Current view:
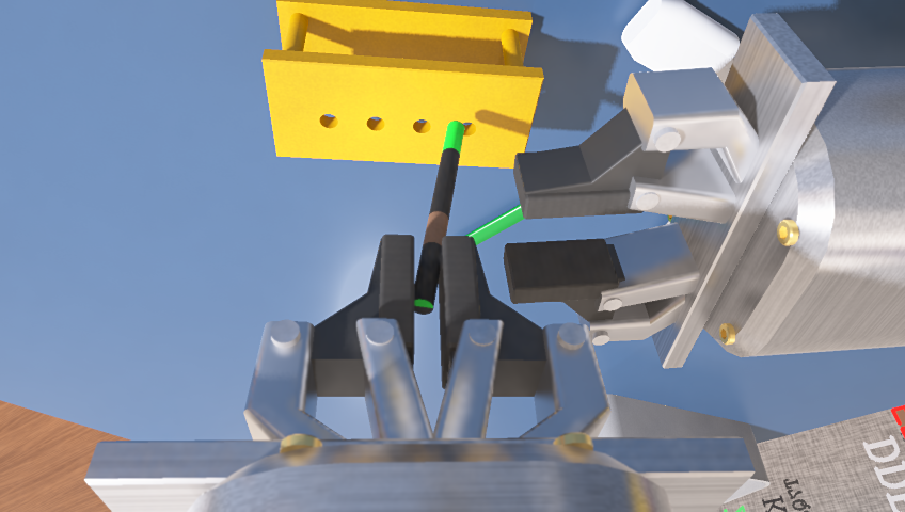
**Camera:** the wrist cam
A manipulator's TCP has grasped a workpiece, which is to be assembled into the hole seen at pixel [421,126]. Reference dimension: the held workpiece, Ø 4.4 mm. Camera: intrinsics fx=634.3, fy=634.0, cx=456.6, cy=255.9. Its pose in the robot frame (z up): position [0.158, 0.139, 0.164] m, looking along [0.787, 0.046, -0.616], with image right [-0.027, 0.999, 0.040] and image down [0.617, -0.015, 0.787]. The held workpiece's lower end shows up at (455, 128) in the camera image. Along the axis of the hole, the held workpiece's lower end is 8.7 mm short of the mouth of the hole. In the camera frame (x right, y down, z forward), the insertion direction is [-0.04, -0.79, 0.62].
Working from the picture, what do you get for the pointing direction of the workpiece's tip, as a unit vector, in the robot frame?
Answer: [0.10, 0.15, -0.98]

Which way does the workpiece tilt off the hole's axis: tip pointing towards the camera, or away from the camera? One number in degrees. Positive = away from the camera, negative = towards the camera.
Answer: +6

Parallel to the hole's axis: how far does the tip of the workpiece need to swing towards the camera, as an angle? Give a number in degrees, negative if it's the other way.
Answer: +6

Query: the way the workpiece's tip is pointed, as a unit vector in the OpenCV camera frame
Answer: [0.11, -0.71, 0.69]

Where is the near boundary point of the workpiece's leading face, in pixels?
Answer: (456, 120)

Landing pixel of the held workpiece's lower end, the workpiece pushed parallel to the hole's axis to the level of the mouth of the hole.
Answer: (454, 106)

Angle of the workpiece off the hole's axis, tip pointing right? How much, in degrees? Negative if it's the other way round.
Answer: +8

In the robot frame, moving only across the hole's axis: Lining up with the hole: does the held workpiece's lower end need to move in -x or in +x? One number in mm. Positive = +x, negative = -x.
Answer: +6.9

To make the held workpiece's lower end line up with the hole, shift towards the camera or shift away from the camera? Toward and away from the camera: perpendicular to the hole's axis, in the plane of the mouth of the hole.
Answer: Away

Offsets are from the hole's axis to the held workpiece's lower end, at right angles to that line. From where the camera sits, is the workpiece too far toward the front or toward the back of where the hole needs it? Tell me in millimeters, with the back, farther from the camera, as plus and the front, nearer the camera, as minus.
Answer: -6.6 mm

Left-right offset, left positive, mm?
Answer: -8.9 mm

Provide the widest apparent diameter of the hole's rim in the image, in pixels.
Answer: 18 px

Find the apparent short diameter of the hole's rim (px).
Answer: 14 px

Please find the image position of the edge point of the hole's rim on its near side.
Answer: (421, 119)

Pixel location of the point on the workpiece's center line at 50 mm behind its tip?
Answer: (428, 272)

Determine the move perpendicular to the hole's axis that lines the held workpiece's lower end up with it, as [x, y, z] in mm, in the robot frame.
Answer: [6.9, -8.7, 0.0]
